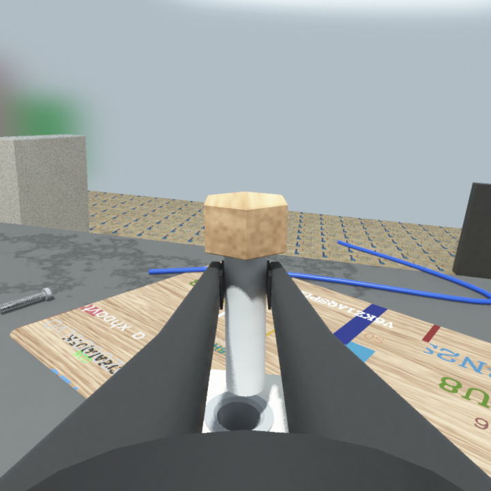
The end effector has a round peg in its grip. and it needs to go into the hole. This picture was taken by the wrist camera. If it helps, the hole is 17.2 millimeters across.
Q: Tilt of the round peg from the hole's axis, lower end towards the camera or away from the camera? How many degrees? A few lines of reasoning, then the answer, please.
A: Lower end at [245, 383]
50 mm back along its center line: [245, 260]
If it were straight, that would be at [255, 261]
The difference has a component of 0.0 px away from the camera
At about 0.95 px/mm, that's 0.0 / 0.95 = 0.0 mm
Its rear end leans asin(0.0 / 50) = 0° that way
Final answer: 0 deg
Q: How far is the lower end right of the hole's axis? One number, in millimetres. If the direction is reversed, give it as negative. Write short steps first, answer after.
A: Lower end at [245, 383], hole at [239, 413]
Gap along the axis ≈ 12.7 mm
Pushed straight in, it lands at [243, 411]
Its miss has a component of 3.9 px right
Scale that way ≈ 2.55 px/mm
Offset = 3.9 / 2.55 = 1.5 mm
Final answer: 1.5
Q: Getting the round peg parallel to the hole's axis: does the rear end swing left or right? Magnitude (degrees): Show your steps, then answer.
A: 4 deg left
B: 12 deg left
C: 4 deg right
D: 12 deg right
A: Lower end at [245, 383]
50 mm back along its center line: [245, 260]
If it were straight, that would be at [255, 261]
The difference has a component of 10.1 px left
At about 2.87 px/mm, that's 10.1 / 2.87 = 3.5 mm
Its rear end leans asin(3.5 / 50) = 4° that way, so its lower end points right
Final answer: C
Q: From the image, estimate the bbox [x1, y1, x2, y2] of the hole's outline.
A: [217, 398, 260, 429]
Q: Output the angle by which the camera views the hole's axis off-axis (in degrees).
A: 51 deg
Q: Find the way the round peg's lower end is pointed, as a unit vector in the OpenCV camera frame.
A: [0.00, 0.96, 0.29]
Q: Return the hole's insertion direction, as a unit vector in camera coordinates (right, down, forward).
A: [-0.07, 0.95, 0.30]
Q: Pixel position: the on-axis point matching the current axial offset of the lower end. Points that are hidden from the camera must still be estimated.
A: [241, 385]
